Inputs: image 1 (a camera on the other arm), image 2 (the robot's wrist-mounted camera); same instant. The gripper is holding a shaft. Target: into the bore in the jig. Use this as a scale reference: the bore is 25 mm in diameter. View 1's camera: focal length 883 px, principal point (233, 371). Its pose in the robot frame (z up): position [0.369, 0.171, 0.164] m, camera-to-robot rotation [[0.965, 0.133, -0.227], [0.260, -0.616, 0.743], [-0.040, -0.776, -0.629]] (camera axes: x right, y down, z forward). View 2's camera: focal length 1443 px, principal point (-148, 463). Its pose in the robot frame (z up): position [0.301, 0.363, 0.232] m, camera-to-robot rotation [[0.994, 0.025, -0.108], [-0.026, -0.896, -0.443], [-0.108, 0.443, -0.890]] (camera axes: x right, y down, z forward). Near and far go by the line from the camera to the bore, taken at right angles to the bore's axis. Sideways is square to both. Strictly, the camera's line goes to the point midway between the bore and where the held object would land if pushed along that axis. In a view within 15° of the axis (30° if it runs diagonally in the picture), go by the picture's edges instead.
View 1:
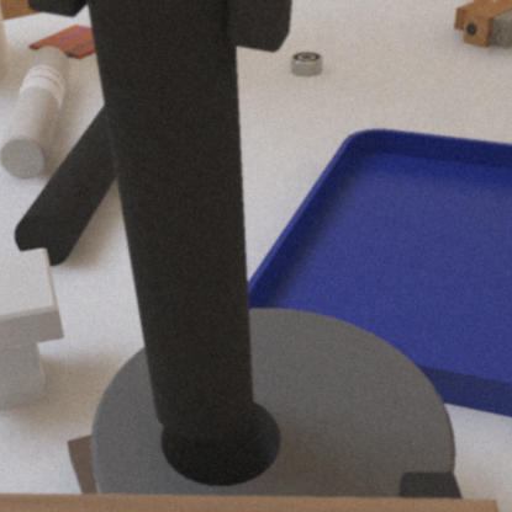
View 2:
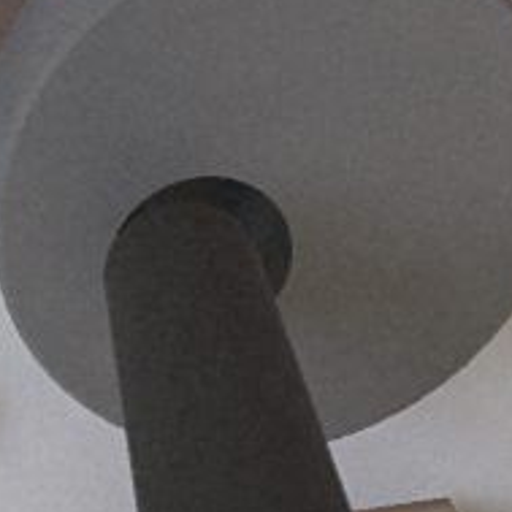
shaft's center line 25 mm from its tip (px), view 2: (202, 363)
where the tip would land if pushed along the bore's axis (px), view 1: (204, 427)
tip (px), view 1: (204, 402)
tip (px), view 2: (180, 272)
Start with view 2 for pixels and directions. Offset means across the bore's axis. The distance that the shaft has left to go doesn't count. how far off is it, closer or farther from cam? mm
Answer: closer, 3.5 mm
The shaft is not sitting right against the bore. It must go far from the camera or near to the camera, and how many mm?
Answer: Far from the camera, by 3.5 mm.
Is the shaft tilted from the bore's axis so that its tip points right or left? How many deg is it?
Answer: 3 degrees right
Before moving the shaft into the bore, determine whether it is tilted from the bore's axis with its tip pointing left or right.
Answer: right
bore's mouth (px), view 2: (200, 262)
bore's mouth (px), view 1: (220, 438)
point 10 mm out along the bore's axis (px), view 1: (220, 405)
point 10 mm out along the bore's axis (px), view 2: (213, 293)
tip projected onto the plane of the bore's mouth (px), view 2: (171, 249)
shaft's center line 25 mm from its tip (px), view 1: (194, 311)
